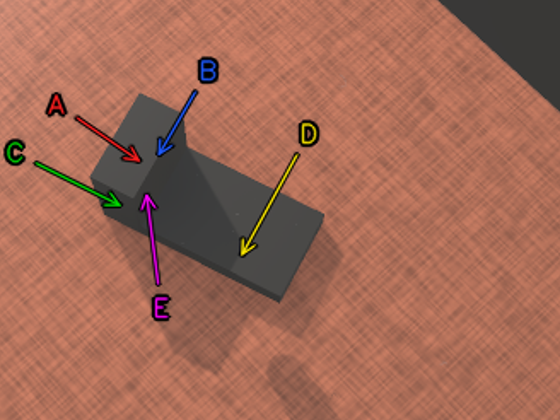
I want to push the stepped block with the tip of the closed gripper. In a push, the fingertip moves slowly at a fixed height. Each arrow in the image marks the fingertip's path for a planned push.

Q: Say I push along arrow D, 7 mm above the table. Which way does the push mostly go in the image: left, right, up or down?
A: down

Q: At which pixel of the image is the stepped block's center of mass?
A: (184, 193)

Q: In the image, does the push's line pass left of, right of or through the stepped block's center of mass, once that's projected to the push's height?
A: Right of it

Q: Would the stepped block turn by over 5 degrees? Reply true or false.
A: true
